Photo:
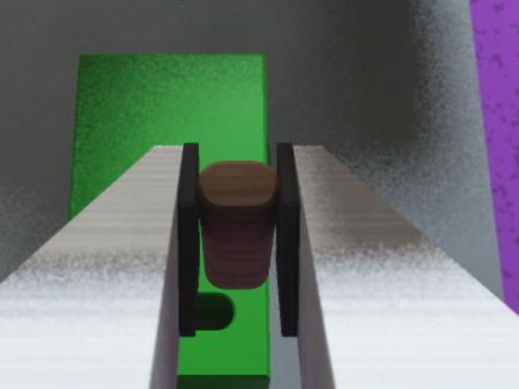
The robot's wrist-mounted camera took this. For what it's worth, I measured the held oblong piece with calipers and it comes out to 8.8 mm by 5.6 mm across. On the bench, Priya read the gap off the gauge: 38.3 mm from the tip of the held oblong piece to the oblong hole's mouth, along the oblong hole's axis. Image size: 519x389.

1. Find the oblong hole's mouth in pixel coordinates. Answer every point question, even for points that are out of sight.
(207, 312)

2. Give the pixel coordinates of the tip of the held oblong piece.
(236, 269)

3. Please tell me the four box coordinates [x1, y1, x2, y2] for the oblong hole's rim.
[180, 294, 233, 330]

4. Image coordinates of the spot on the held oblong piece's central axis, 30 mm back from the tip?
(238, 205)

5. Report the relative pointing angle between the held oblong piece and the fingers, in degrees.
43°

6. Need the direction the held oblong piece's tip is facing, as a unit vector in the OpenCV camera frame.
[0.00, 0.48, 0.88]

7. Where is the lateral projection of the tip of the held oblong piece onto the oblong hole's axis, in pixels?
(201, 255)

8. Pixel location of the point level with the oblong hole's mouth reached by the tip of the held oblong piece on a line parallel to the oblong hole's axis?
(236, 323)

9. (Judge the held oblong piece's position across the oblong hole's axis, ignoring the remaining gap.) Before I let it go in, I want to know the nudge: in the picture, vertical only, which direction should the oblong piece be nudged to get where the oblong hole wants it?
Up

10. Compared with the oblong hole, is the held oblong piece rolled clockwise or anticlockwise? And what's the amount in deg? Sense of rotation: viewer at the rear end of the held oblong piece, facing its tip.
0°
